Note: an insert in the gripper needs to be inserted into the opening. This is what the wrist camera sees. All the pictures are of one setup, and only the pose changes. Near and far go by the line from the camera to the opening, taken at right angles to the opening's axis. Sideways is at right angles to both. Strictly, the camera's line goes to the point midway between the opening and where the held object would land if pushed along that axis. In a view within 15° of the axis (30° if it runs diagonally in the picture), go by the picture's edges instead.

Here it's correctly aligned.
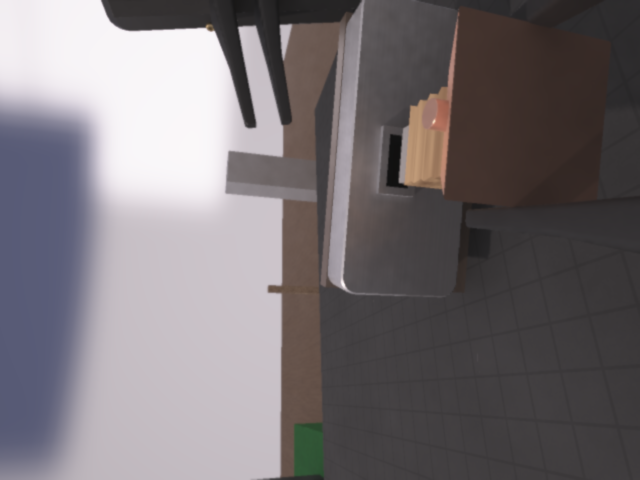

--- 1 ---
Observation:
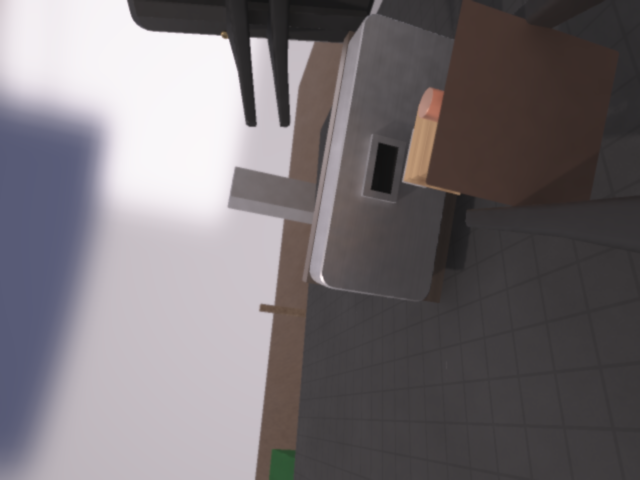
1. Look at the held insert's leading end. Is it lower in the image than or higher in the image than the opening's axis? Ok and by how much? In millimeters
Lower, 1.5 mm
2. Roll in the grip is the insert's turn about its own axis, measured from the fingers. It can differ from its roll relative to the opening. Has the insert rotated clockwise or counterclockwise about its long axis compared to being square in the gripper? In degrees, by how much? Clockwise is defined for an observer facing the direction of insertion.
Clockwise, 7.6°
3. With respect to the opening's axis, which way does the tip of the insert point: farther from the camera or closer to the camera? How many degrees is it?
Farther, 4.0°
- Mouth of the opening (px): (384, 168)

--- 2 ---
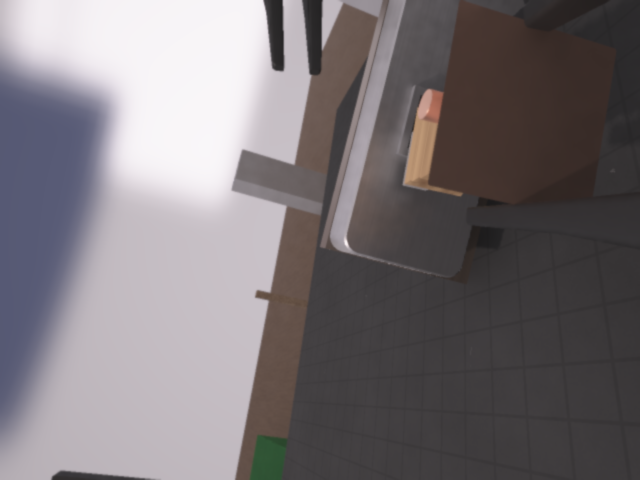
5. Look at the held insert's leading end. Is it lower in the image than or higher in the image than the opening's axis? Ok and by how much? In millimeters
Lower, 12.0 mm
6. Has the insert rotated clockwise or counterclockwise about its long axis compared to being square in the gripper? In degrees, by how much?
Clockwise, 6.4°
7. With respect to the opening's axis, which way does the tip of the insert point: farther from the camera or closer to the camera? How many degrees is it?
Farther, 2.6°
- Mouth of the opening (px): (425, 125)

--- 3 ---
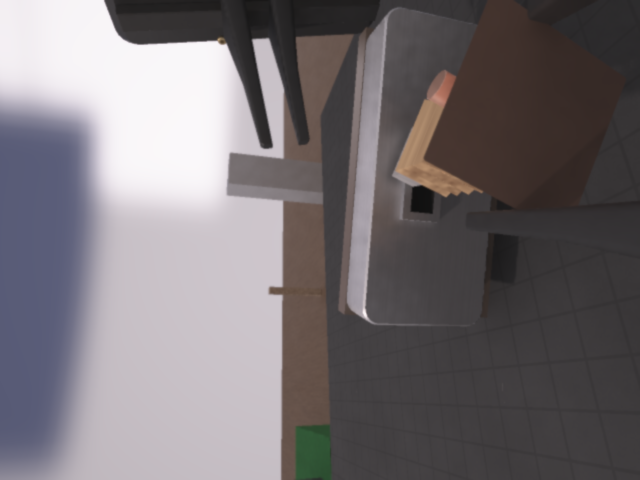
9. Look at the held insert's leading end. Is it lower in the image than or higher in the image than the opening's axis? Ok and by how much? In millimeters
Higher, 11.8 mm
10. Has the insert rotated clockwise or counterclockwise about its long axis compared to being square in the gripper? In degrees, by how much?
Clockwise, 19.1°
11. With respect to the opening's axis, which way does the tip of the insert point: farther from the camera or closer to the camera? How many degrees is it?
0.0°
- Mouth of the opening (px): (423, 185)

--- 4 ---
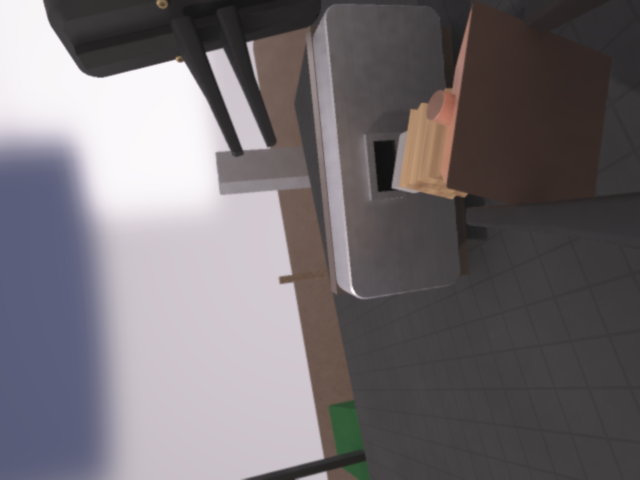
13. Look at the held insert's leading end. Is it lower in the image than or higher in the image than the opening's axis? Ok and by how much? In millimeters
Lower, 1.8 mm
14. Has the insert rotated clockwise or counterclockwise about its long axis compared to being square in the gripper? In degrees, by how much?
Clockwise, 6.0°
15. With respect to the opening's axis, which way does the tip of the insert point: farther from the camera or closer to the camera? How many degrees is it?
Closer, 3.9°
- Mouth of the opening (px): (386, 165)

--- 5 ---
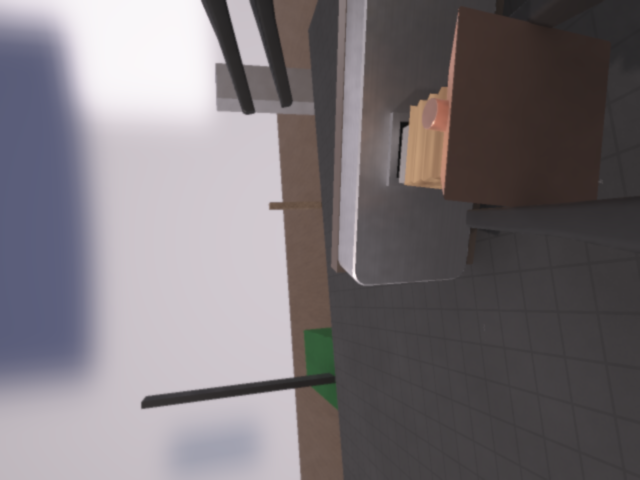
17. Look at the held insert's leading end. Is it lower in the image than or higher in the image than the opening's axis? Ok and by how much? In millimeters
Lower, 2.5 mm
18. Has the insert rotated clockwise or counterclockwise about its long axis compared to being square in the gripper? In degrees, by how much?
0.0°
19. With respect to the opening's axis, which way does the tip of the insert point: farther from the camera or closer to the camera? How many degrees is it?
Farther, 1.2°
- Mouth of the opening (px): (409, 150)

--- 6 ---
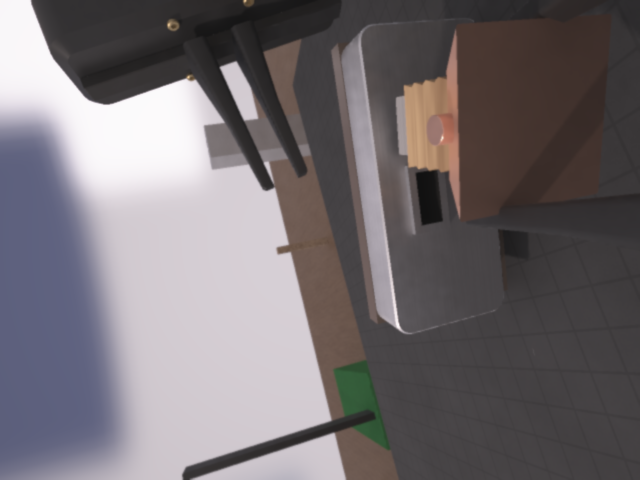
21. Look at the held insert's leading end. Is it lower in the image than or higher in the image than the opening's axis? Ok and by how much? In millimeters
Higher, 28.6 mm
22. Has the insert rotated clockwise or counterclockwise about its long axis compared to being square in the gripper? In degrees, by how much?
Counterclockwise, 15.2°
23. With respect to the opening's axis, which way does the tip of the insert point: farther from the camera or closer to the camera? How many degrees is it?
Closer, 0.9°
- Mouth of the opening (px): (429, 197)

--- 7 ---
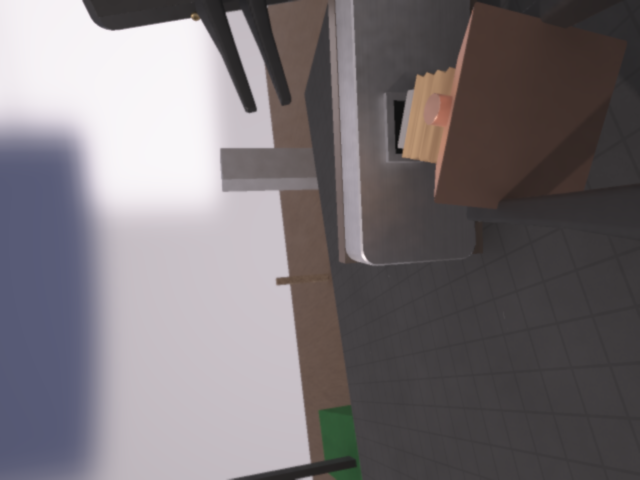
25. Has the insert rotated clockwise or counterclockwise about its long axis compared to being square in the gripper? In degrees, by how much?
Counterclockwise, 0.2°
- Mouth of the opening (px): (405, 127)
